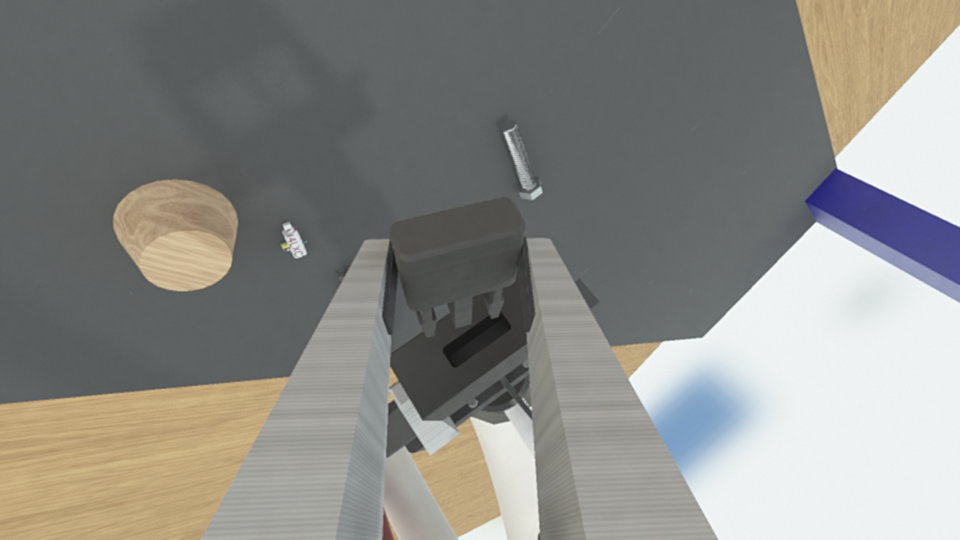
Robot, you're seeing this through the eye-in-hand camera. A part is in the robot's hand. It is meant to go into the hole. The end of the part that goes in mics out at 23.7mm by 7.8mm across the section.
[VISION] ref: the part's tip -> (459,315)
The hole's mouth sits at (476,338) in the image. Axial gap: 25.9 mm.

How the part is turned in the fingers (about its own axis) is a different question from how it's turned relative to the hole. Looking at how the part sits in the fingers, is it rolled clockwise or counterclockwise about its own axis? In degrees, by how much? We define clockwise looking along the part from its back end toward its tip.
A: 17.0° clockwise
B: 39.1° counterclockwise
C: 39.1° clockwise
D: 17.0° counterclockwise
D
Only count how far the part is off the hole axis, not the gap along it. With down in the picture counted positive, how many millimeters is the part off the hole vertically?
-1.9 mm
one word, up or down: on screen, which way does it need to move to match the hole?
down
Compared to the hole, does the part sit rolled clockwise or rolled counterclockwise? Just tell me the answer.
Clockwise
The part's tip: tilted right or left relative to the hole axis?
Left
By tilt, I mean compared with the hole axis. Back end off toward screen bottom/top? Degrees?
Toward screen top, 13.7°
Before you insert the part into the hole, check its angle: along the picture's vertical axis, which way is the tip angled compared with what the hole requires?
Down
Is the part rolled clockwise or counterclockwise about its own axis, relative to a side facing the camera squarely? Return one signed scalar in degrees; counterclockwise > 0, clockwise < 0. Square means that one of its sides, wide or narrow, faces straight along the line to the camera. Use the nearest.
17.0
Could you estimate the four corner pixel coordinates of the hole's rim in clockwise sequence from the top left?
(440,349), (498,308), (513,327), (454,369)
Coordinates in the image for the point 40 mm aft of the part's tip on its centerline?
(458,225)
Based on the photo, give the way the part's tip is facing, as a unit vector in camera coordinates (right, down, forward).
[-0.04, 0.55, 0.83]
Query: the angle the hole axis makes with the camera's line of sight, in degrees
12.0°
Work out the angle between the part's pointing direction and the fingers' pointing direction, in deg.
90.0°
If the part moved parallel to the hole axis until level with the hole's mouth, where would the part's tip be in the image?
(469,333)
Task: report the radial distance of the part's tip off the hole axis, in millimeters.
3.1 mm
